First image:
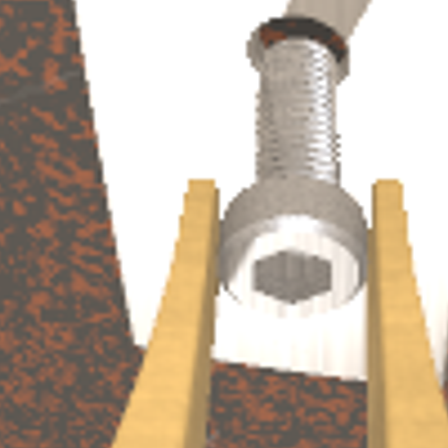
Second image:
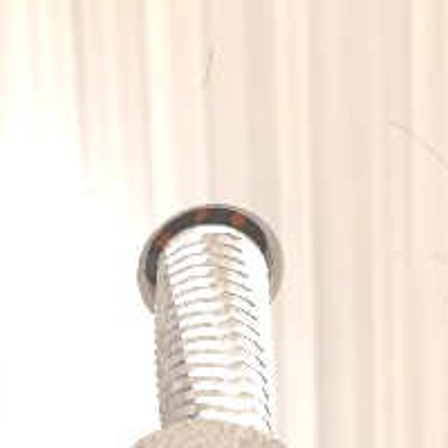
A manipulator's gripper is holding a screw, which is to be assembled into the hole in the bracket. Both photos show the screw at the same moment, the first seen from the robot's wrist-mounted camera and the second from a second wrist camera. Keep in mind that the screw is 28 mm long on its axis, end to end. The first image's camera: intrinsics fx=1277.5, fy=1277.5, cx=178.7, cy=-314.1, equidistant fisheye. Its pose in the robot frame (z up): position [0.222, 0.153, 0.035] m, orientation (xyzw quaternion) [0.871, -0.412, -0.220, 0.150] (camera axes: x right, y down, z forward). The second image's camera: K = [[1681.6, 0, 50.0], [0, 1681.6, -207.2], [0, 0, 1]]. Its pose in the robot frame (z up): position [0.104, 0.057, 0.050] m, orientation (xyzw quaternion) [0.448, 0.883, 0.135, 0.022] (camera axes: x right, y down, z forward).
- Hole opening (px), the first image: (299, 55)
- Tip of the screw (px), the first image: (297, 67)
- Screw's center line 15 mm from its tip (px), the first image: (295, 169)
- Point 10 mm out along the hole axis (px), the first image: (278, 127)
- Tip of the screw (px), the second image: (212, 267)
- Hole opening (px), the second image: (210, 270)
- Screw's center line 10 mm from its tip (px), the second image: (211, 362)
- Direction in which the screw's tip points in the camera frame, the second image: [0.09, -0.36, 0.93]
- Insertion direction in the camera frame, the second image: [-0.08, -0.26, 0.96]
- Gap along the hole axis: 0.9 mm
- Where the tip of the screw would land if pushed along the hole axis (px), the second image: (210, 261)
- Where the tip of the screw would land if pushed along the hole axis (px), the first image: (299, 61)
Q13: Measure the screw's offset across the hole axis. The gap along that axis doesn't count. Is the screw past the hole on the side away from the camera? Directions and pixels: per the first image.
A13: Yes
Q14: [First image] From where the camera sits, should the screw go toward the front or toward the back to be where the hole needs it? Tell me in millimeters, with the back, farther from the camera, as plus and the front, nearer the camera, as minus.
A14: -0.8 mm
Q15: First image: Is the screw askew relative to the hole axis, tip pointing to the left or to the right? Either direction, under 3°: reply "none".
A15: Left
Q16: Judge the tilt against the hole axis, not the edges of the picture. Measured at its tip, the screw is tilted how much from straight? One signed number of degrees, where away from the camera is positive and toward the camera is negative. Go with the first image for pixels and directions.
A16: +8°
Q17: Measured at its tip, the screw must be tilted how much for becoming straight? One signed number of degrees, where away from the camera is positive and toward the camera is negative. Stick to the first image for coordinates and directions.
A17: -8°
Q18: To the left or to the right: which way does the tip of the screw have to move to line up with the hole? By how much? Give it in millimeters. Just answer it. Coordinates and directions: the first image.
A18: Left, 0.2 mm
